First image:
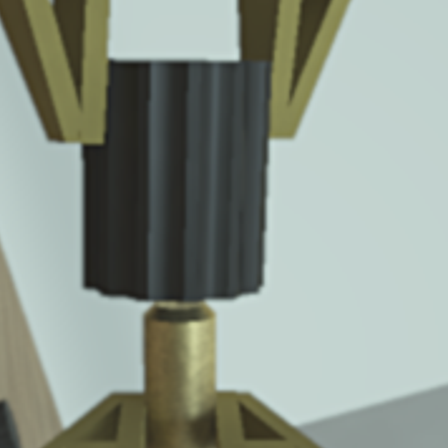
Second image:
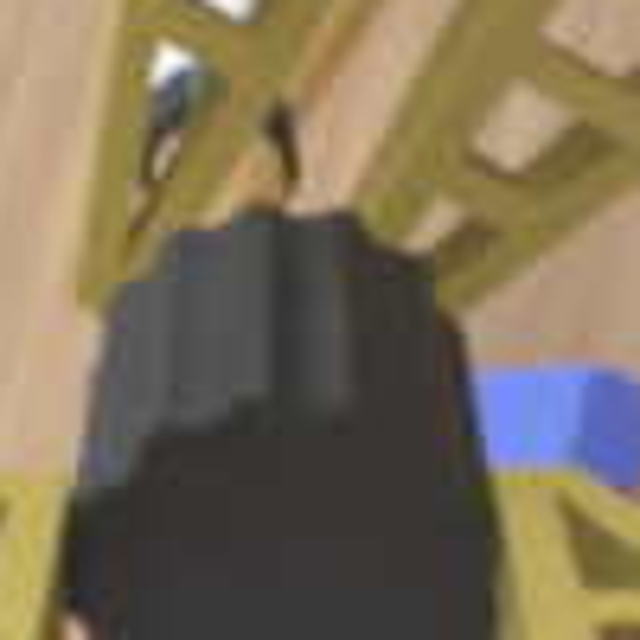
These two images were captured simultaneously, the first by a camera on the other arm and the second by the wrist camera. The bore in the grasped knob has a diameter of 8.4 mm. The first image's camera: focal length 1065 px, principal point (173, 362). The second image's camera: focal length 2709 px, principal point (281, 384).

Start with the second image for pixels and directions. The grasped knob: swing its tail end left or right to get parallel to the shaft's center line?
Right
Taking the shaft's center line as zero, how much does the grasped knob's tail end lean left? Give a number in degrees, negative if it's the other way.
2
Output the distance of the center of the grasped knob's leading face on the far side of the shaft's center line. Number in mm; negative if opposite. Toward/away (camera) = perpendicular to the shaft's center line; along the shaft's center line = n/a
-2.8
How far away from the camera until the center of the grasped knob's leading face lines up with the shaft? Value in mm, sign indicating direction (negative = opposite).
2.8
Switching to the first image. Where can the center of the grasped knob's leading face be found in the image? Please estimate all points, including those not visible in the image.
(172, 284)
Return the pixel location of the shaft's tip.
(179, 302)
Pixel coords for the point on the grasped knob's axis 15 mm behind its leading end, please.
(174, 136)
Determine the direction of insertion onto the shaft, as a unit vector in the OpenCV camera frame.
[0.01, 0.96, 0.28]
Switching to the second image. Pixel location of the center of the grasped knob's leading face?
(280, 375)
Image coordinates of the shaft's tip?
(228, 406)
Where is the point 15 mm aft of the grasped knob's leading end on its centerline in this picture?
(282, 516)
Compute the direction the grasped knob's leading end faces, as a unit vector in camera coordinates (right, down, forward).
[-0.01, -0.42, 0.91]
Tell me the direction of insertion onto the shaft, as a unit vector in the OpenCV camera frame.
[-0.04, -0.42, 0.91]
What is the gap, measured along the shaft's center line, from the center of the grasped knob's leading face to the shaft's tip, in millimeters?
2.7
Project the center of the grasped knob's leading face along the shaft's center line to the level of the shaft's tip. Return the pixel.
(279, 352)
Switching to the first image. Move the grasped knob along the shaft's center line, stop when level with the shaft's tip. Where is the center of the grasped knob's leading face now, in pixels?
(172, 310)
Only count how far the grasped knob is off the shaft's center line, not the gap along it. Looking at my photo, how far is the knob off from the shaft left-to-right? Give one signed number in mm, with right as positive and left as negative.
-0.7 mm
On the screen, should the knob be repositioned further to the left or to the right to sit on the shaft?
It should be repositioned further to the right.
